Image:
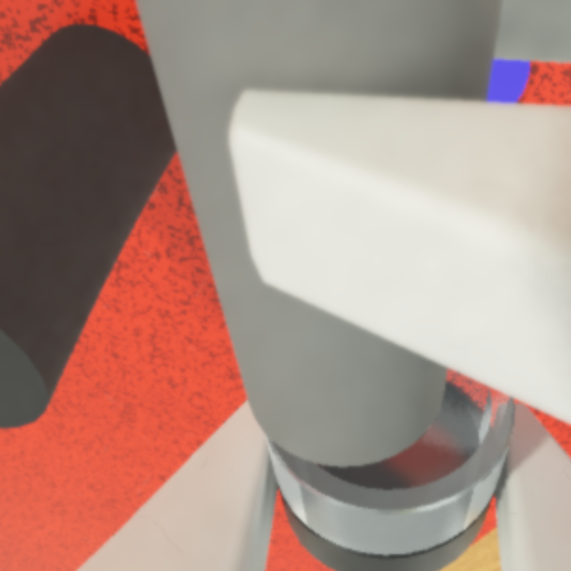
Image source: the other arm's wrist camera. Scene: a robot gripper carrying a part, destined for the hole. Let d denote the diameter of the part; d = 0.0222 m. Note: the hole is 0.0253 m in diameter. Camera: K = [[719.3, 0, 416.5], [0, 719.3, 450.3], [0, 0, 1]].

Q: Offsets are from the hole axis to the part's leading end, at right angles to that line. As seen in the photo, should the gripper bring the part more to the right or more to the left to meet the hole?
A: It should bring it more to the right.

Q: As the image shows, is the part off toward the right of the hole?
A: No

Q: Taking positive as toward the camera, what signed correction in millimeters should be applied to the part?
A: -2.2 mm

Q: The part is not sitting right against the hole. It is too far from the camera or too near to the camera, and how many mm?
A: Too near to the camera, by 2.2 mm.

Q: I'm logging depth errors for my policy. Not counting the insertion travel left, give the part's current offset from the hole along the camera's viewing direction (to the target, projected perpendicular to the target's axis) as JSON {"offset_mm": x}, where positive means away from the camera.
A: {"offset_mm": -2.2}
